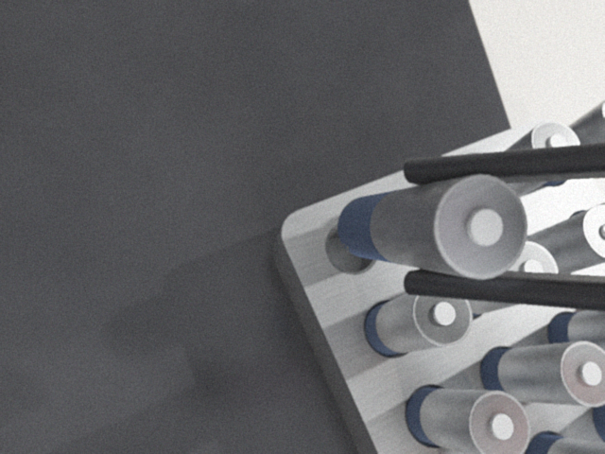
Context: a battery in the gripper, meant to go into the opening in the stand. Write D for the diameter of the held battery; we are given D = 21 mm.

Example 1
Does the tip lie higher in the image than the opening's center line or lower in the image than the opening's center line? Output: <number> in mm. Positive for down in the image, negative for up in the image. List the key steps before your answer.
Tip at (366, 227), opening at (352, 247)
Gap along the axis ≈ 46.5 mm
Pushed straight in, it lands at (334, 258)
Its miss has a component of 12.2 px down in the image
Scale that way ≈ 2.24 px/mm
Offset = 12.2 / 2.24 = 5.4 mm
=> 5.4
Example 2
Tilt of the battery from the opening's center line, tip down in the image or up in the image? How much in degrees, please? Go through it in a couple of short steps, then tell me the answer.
Tip at (366, 227)
50 mm back along its center line: (435, 227)
If it were straight, that would be at (428, 166)
The difference has a component of 57.1 px down in the image
At about 3.89 px/mm, that's 57.1 / 3.89 = 14.7 mm
Its rear end leans asin(14.7 / 50) = 17° that way, so its tip points up in the image
=> up, 17 degrees
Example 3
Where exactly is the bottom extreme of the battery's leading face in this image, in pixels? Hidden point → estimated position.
(365, 257)
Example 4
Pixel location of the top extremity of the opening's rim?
(351, 224)
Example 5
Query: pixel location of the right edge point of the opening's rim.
(375, 248)
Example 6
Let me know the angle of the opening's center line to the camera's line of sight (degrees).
22 degrees
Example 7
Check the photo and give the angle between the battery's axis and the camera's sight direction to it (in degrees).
19 degrees
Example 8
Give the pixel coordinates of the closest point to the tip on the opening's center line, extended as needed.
(388, 213)
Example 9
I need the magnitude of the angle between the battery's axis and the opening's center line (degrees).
17 degrees
